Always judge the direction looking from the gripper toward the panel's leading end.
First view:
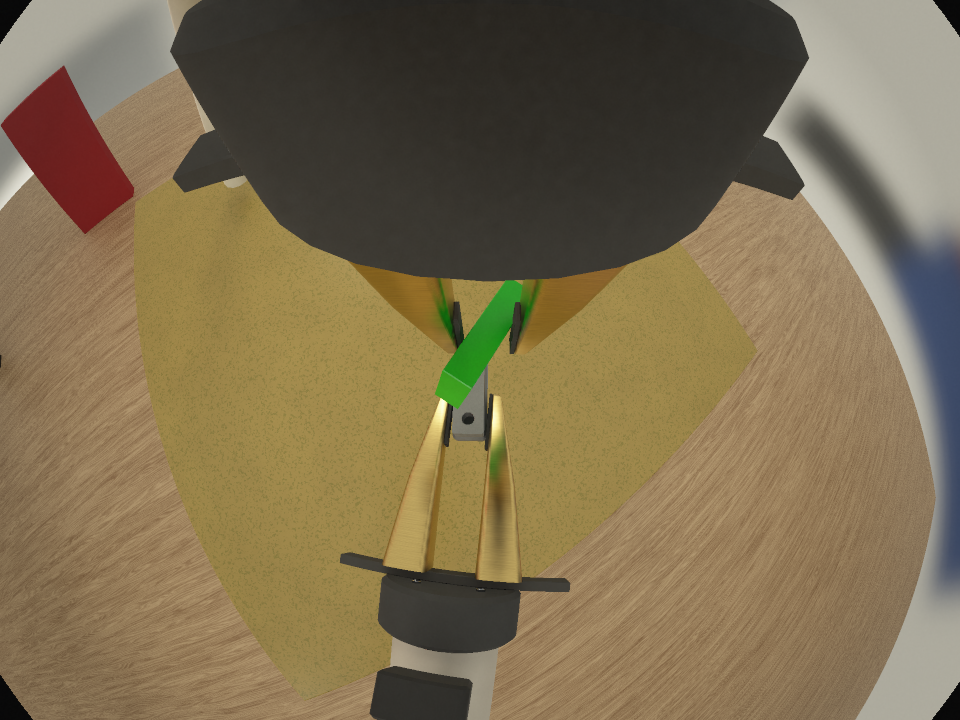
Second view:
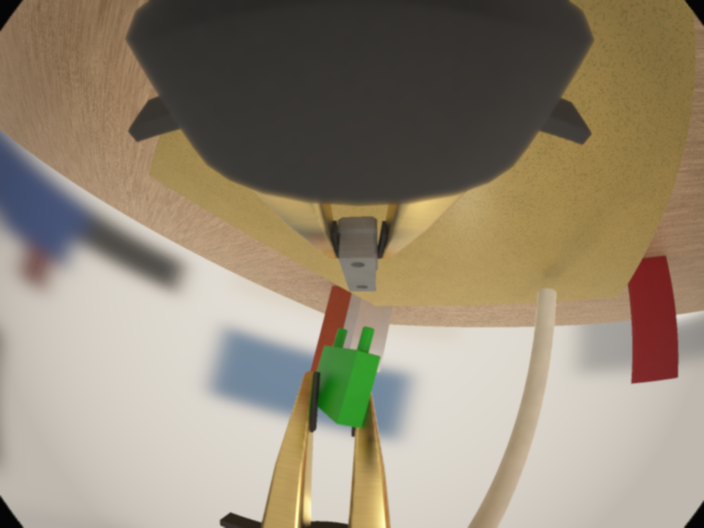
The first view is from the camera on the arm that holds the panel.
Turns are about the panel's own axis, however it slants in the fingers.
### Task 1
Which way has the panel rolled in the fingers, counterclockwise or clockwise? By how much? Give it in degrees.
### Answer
30° clockwise
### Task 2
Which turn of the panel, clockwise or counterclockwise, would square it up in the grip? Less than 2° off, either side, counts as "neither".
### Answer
counterclockwise
